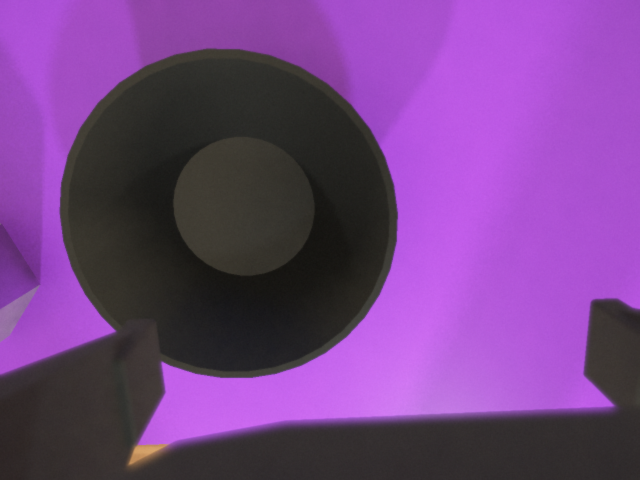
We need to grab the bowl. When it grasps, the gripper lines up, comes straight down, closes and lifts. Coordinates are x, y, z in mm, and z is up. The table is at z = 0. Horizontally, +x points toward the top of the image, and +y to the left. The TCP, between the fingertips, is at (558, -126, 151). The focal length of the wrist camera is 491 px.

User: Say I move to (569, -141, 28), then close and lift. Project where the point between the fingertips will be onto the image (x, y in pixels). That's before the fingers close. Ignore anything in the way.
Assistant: (376, 200)

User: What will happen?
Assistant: It swings in the fingers, since they grip too far from its center of mass.

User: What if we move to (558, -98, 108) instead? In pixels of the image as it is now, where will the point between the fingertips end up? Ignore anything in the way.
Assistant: (264, 282)

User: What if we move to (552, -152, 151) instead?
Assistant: (489, 372)

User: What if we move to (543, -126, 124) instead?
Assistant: (360, 352)

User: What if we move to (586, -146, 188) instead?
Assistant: (563, 284)

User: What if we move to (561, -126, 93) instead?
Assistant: (353, 259)

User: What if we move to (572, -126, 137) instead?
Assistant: (368, 267)

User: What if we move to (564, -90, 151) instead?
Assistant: (206, 322)

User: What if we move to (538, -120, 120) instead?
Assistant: (336, 360)
